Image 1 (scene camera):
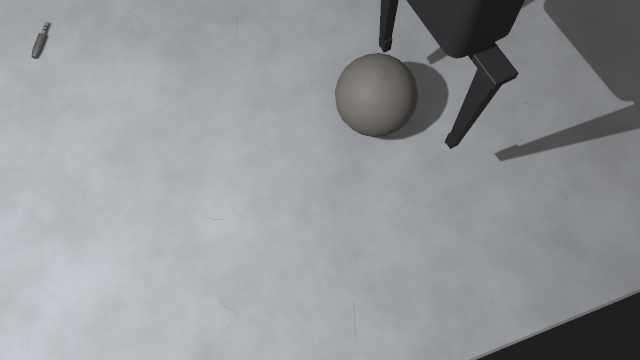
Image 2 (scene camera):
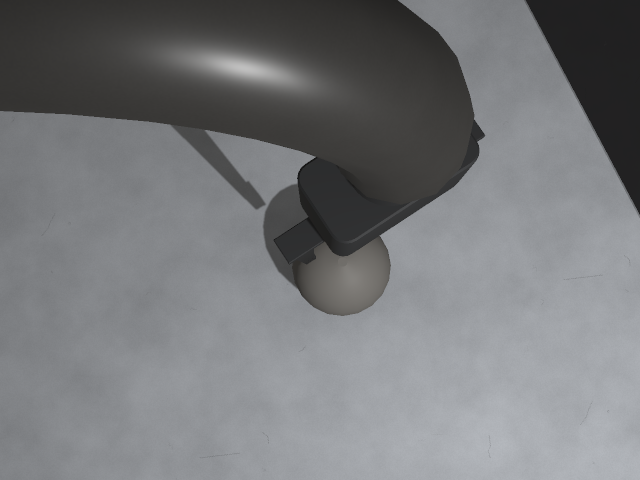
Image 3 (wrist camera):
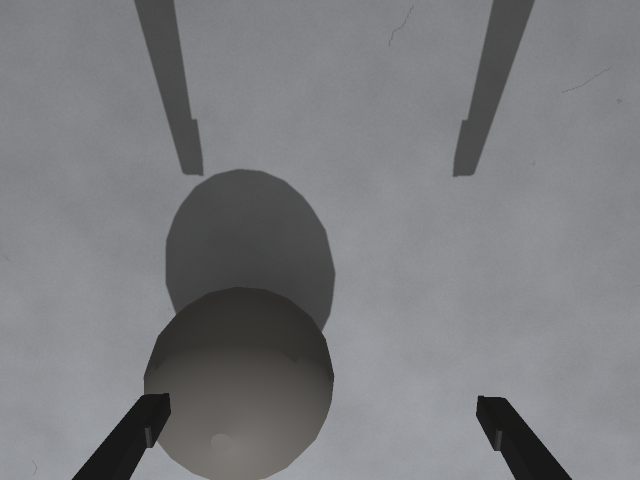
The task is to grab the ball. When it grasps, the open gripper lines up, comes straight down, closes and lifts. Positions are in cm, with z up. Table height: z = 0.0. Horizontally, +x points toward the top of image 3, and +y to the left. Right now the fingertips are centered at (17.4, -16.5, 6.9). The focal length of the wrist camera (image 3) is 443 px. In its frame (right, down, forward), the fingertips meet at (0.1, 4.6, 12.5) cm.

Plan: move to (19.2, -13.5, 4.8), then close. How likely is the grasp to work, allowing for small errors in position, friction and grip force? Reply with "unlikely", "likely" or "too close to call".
unlikely

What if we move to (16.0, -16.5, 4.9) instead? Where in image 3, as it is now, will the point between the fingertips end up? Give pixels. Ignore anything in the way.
(323, 404)

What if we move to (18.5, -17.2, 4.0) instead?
(344, 324)

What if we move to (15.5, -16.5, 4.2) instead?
(323, 405)

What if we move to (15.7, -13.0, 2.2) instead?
(236, 368)

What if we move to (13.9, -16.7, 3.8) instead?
(328, 435)

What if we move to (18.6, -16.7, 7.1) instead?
(331, 371)

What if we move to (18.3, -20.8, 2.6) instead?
(442, 311)
